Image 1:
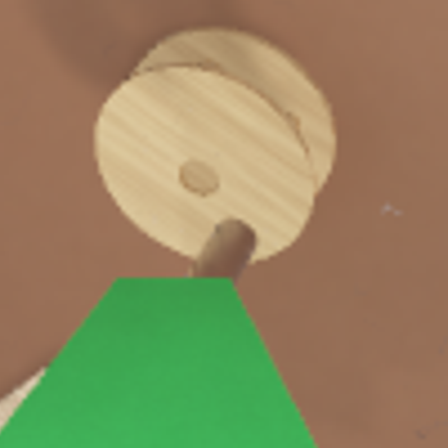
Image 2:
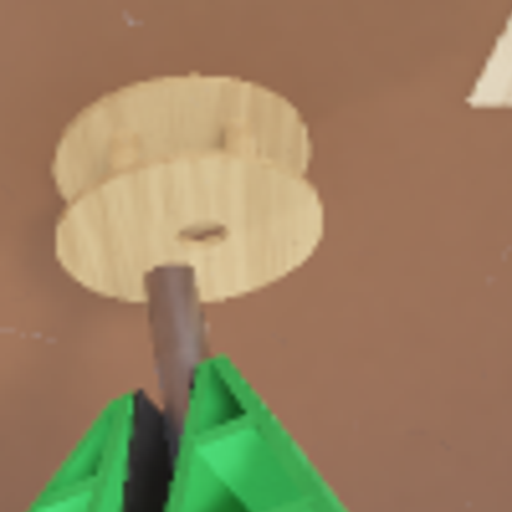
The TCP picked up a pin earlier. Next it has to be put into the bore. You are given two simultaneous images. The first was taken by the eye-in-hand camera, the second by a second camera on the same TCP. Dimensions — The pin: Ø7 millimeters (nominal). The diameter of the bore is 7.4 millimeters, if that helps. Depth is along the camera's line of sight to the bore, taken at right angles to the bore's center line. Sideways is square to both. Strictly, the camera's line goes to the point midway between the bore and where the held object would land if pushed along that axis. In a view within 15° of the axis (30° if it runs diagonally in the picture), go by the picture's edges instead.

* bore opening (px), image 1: (198, 177)
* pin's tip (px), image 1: (237, 236)
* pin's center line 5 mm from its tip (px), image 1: (224, 257)
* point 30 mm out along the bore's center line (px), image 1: (121, 296)
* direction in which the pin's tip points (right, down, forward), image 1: [0.39, -0.49, 0.78]
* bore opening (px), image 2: (202, 235)
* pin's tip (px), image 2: (169, 276)
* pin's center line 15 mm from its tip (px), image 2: (187, 382)
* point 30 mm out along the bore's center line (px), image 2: (225, 434)
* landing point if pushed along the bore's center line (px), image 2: (162, 202)
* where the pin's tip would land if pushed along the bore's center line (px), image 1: (260, 192)
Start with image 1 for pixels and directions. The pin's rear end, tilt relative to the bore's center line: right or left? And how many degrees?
left, 1.7 degrees
